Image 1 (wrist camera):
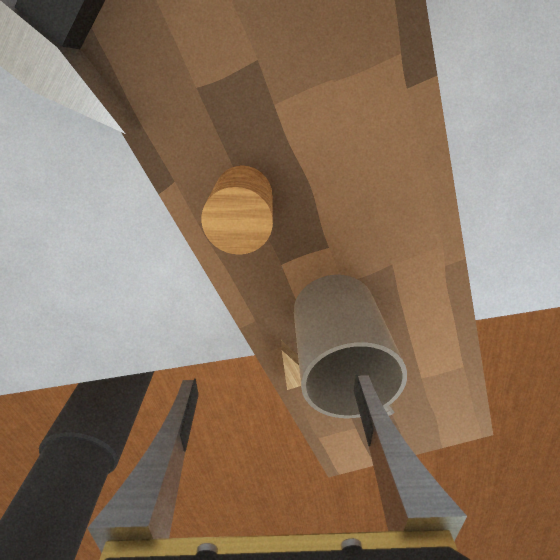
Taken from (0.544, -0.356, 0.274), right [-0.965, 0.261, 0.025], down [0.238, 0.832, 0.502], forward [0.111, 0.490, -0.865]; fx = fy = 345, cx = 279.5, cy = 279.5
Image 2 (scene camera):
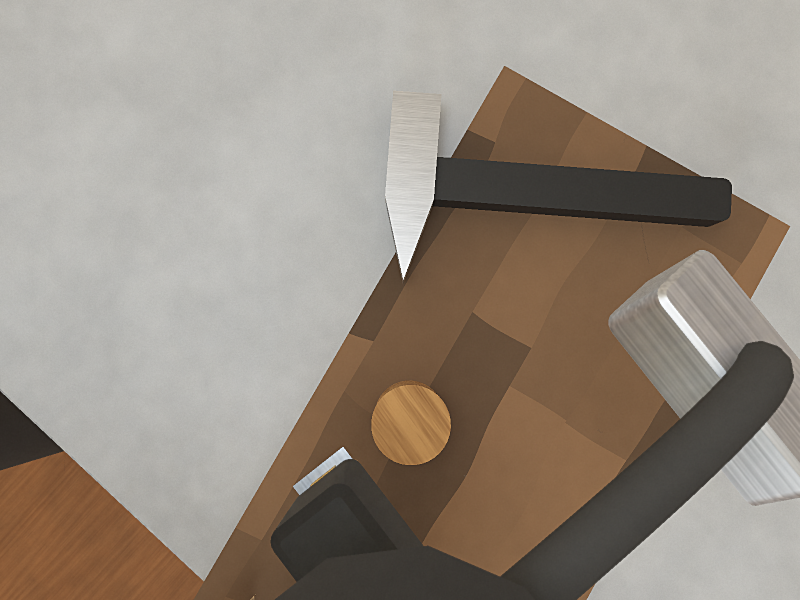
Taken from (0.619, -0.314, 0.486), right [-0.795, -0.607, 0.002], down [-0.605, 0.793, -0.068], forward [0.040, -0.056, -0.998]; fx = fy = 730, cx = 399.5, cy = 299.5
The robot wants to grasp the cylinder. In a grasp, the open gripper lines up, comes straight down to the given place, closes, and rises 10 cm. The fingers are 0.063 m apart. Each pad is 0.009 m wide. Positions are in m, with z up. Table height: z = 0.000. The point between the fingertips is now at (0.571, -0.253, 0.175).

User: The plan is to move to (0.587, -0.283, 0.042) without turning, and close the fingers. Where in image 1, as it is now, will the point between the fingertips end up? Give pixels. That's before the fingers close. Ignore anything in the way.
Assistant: (239, 214)

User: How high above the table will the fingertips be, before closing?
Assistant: 0.042 m

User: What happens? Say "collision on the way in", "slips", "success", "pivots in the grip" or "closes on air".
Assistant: success

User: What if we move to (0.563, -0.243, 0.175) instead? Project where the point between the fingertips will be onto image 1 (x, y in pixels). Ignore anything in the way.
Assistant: (300, 397)

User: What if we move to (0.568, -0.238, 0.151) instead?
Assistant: (290, 365)

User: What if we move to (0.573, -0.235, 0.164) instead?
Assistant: (280, 394)

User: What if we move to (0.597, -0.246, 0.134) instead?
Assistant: (231, 344)

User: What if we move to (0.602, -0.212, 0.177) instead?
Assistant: (235, 462)

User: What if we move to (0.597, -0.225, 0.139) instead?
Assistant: (241, 378)

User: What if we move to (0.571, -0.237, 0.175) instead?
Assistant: (286, 411)

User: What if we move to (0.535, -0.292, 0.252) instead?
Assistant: (453, 557)
